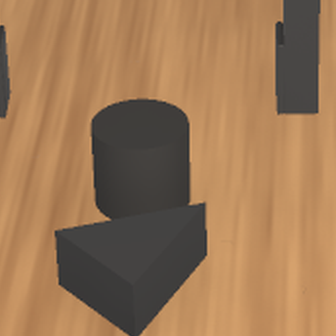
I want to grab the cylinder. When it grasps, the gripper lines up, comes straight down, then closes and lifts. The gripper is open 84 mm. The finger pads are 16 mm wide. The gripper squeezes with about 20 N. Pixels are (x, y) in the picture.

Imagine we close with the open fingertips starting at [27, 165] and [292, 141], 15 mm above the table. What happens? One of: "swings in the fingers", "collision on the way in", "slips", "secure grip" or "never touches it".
secure grip
